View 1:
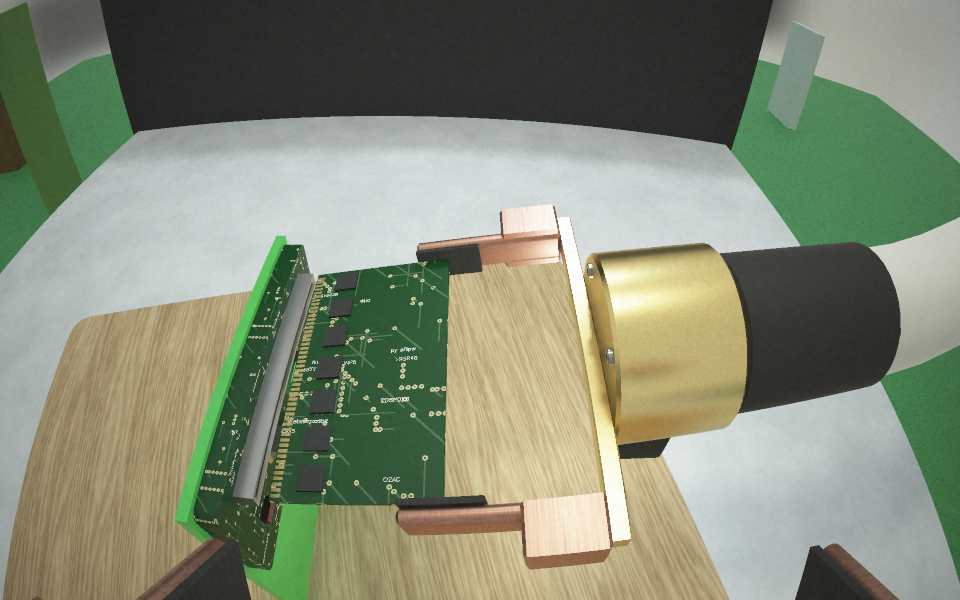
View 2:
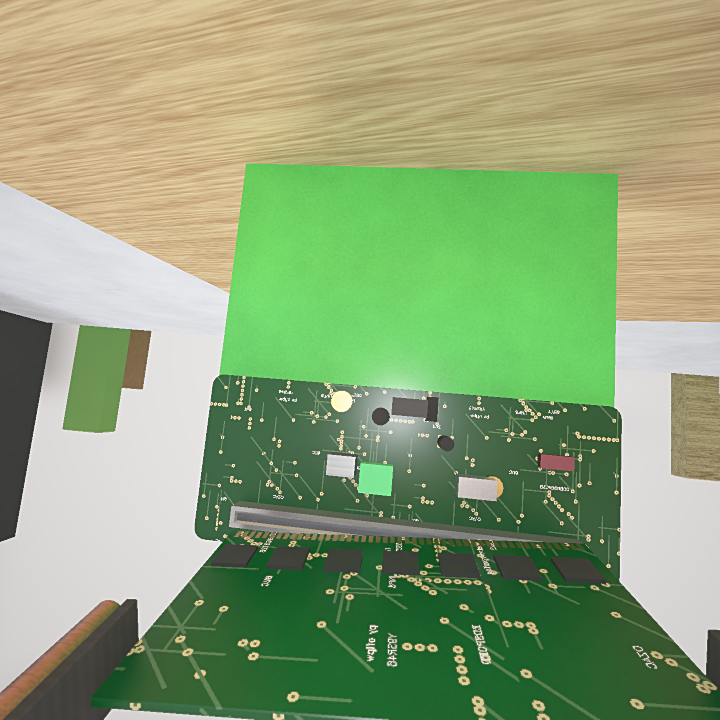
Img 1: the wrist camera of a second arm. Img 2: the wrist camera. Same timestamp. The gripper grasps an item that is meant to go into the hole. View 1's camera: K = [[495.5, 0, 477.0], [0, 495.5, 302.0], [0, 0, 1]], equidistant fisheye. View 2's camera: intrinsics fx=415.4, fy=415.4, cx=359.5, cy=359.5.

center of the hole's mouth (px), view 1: (286, 372)
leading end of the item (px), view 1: (294, 373)
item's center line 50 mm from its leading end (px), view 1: (427, 363)
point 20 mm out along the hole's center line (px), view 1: (339, 374)
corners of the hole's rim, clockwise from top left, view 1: (312, 283), (313, 286), (259, 493), (257, 490)
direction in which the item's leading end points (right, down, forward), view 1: [-0.99, 0.10, 0.09]
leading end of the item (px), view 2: (402, 539)
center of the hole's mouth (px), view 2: (401, 536)
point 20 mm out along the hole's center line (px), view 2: (402, 561)
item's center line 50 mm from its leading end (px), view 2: (406, 688)
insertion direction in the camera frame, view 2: [0.09, 0.12, 0.99]
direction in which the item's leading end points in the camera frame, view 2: [0.09, -0.05, 0.99]
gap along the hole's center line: 0.0030 m
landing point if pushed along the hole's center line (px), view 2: (401, 536)
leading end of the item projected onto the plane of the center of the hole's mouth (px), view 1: (286, 373)
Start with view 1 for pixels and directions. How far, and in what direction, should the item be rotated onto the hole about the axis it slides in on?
4 degrees clockwise
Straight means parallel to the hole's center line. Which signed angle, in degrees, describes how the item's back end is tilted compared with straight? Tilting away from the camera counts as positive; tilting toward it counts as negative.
-9°
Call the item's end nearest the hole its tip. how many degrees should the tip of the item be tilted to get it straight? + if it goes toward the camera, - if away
+9°
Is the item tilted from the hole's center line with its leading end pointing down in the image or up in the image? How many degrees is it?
down, 5 degrees
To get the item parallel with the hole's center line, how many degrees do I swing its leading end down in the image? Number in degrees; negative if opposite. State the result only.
-5
